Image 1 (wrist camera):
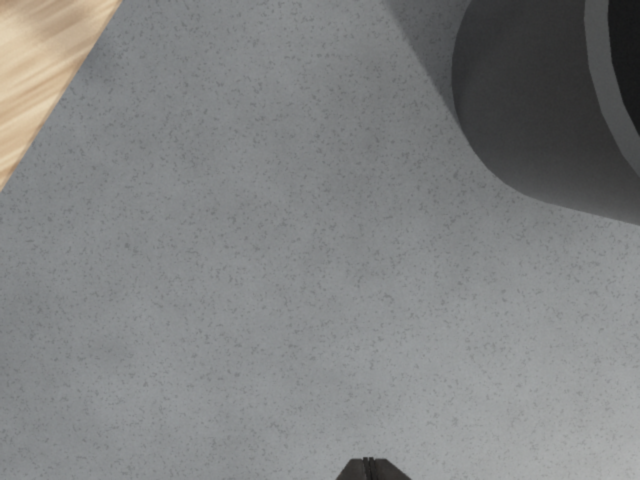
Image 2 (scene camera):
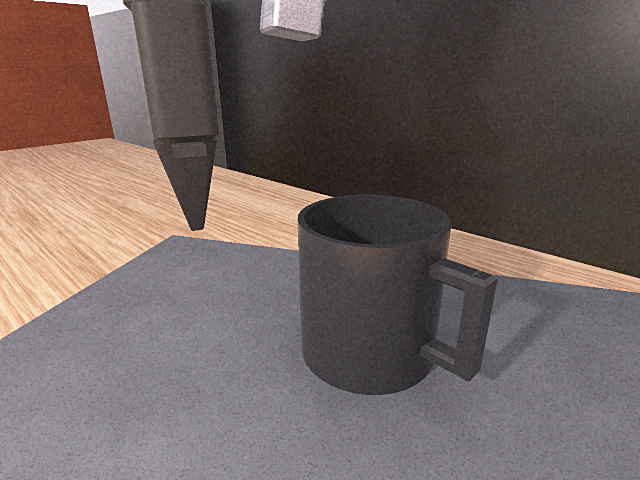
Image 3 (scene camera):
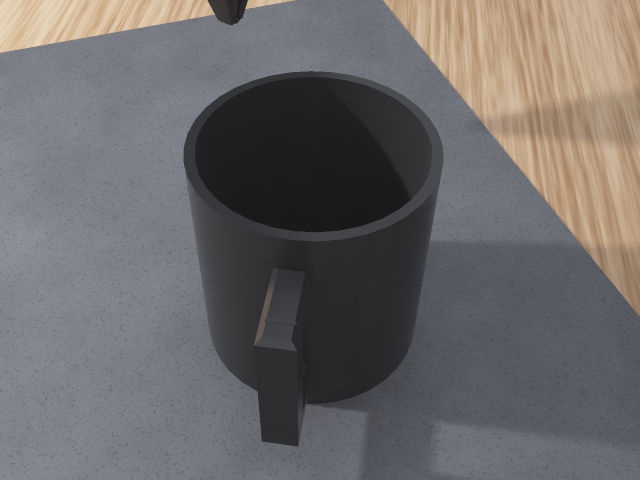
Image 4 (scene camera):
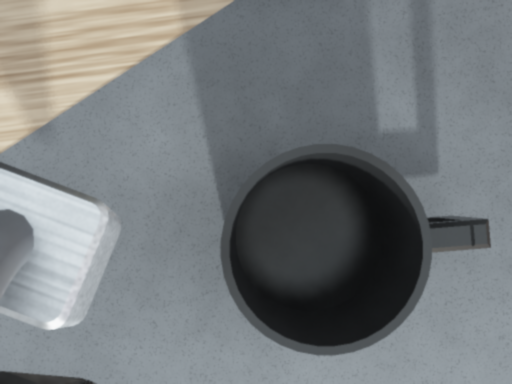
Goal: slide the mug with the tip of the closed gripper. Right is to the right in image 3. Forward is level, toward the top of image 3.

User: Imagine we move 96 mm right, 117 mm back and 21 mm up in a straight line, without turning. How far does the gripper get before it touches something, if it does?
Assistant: About 83 mm
